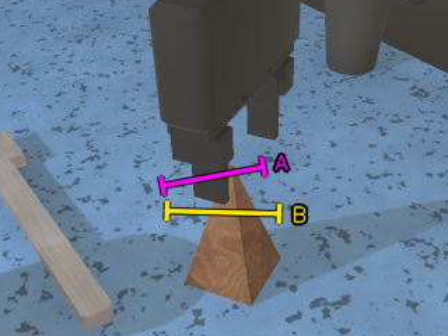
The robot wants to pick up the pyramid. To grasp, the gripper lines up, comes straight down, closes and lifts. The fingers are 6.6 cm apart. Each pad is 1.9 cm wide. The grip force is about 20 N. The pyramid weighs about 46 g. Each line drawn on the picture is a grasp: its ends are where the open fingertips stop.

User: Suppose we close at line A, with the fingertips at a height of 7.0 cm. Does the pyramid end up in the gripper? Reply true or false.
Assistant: false
